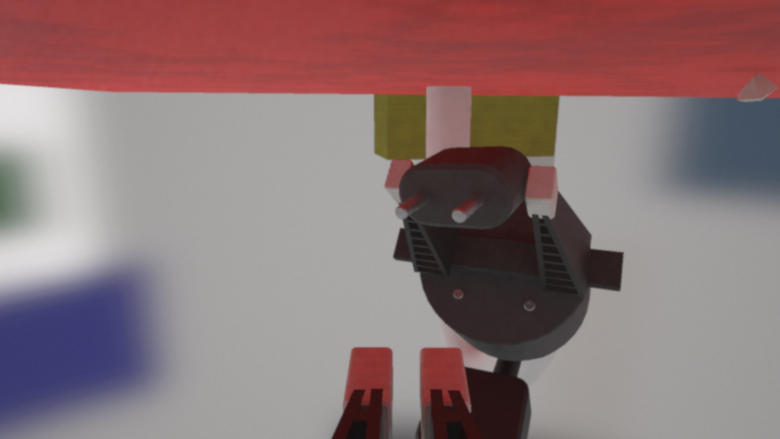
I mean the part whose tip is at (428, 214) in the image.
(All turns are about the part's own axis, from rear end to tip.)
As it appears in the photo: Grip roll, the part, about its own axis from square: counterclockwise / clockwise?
Counterclockwise
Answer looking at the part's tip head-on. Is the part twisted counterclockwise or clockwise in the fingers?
Counterclockwise
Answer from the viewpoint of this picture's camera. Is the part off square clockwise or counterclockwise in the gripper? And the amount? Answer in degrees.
5° counterclockwise
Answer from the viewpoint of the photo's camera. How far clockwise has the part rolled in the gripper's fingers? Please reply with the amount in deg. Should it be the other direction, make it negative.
-5
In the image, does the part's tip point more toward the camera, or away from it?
Toward
